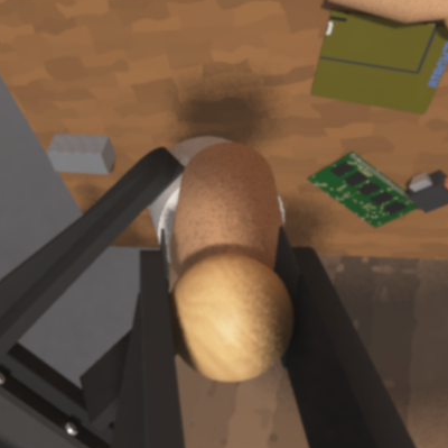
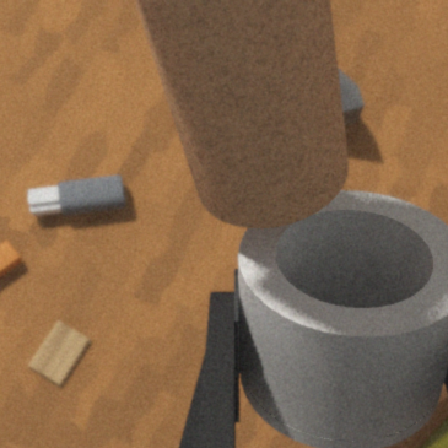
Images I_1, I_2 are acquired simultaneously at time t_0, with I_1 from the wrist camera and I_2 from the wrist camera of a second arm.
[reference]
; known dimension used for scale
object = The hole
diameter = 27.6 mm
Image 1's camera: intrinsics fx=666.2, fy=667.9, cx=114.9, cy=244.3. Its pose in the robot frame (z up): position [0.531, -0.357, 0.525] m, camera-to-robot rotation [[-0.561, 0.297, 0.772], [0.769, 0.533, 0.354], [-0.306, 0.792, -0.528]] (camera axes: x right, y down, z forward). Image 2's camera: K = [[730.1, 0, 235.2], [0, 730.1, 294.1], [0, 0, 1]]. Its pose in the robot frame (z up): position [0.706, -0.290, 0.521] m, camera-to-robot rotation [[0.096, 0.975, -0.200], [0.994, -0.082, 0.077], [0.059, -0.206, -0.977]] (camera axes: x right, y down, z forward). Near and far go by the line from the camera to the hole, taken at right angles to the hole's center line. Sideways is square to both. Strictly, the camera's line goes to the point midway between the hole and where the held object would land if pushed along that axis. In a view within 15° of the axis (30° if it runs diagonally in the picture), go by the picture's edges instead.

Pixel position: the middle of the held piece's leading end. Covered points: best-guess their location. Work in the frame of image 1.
(227, 187)

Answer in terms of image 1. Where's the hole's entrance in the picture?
(221, 227)

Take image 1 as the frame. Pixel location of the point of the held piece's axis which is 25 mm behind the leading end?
(227, 219)

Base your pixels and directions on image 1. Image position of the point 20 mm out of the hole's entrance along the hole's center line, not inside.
(237, 257)

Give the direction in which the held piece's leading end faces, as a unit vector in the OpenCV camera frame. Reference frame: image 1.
[0.15, -0.42, 0.90]

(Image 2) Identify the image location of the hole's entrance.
(353, 255)

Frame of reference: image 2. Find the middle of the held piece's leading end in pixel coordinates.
(272, 175)

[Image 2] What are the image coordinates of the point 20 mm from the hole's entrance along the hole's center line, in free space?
(366, 156)

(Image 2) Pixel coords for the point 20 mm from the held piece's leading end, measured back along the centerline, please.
(251, 80)

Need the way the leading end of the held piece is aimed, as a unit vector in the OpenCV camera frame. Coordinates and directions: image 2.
[0.20, 0.63, 0.75]

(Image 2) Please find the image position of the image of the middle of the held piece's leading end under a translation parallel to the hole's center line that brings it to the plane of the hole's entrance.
(271, 218)

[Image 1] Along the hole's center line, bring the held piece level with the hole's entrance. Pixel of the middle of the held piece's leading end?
(220, 175)

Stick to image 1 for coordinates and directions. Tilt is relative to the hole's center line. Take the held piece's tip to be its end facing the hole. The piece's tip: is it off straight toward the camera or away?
Away, by 9°.

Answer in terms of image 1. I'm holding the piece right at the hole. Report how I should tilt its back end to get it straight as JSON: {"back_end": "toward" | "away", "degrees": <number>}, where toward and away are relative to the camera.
{"back_end": "away", "degrees": 9}

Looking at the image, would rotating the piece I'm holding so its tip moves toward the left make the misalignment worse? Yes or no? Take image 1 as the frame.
No

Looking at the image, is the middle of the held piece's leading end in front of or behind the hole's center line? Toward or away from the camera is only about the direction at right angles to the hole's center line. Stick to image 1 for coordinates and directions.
In front

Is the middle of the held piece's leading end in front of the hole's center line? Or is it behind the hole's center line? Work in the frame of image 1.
In front

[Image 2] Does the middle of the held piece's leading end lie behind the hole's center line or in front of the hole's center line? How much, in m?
0.0094 m behind

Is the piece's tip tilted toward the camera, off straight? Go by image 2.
No.

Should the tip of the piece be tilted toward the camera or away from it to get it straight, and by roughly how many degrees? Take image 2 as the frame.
Toward the camera, 9°
